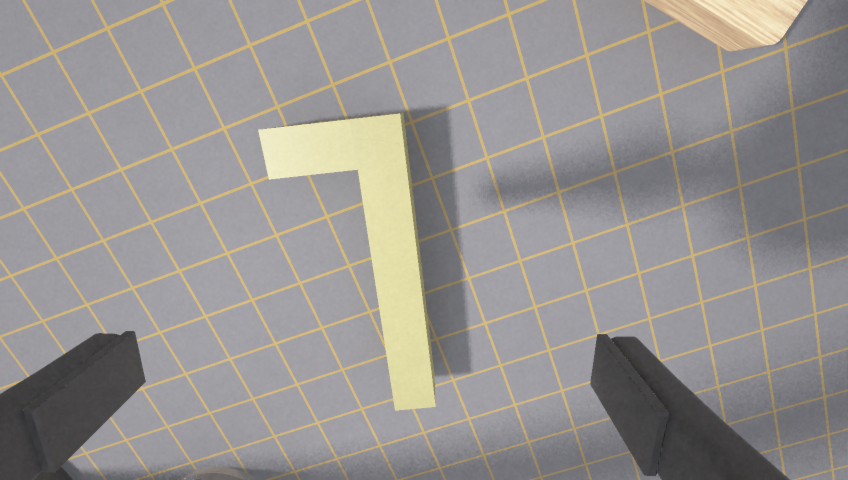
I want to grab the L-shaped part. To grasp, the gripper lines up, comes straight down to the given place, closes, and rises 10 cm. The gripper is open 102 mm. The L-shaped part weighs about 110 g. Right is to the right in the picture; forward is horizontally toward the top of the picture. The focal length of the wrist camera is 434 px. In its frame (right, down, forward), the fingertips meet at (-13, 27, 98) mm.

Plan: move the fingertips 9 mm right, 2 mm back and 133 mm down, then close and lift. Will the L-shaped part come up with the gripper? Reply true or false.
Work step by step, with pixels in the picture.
Open fingertips: (317, 217) and (514, 218)
Their height above the table: 2 mm
Way in: clear.
The fingers overlap it by 27 mm from their tips.
Width at the pads: 21 mm
Once gripped, the pads press on it head-on.
Weight: about 110 g
Center of mass: (382, 243), 11 mm horizontally from the middle of where it's gripped
The pads can hold that.
Answer: true

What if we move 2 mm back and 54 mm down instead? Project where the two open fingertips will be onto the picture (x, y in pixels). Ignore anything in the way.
(239, 273) and (534, 275)

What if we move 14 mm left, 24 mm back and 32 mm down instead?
(175, 367) and (501, 369)
